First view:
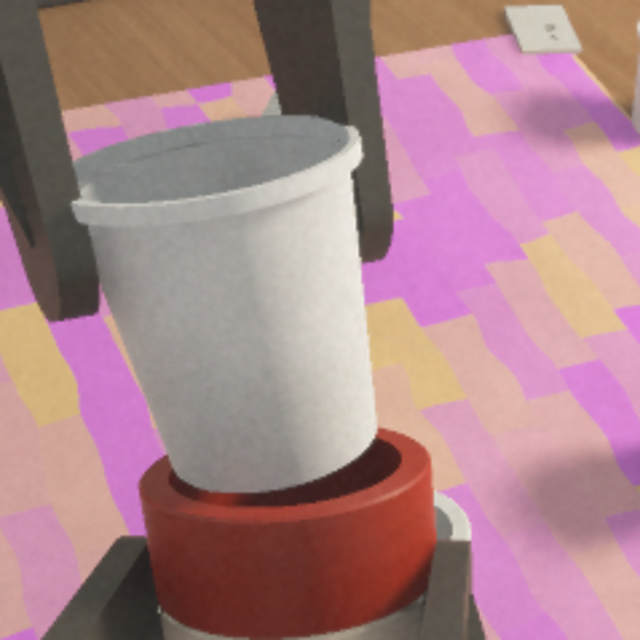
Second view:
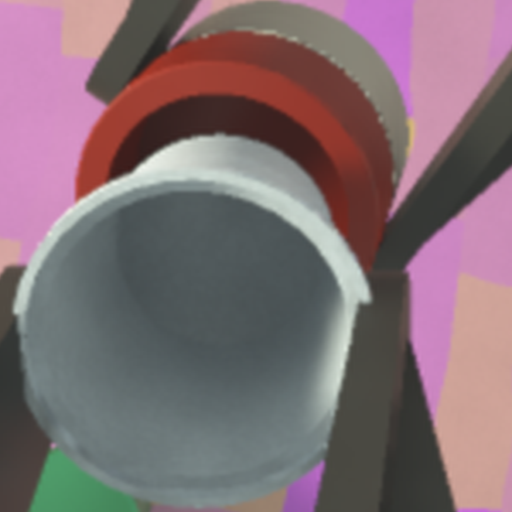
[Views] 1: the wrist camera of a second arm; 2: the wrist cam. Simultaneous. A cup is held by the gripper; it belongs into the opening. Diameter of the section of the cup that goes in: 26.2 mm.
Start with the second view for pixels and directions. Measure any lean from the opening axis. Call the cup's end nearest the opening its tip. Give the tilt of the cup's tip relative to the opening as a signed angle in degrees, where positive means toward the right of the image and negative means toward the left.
-9°

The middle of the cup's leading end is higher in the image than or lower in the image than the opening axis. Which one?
lower

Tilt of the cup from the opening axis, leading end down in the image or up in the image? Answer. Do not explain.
down
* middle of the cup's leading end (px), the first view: [275, 440]
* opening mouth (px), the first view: [286, 465]
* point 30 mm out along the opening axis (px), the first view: [257, 220]
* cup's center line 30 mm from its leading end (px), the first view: [217, 206]
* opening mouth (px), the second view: [226, 212]
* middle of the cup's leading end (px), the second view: [222, 244]
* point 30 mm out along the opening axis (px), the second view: [162, 314]
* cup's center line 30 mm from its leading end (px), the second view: [201, 326]
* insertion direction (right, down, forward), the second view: [0.04, -0.40, 0.92]
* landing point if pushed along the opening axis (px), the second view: [227, 237]
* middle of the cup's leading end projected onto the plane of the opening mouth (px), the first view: [277, 458]
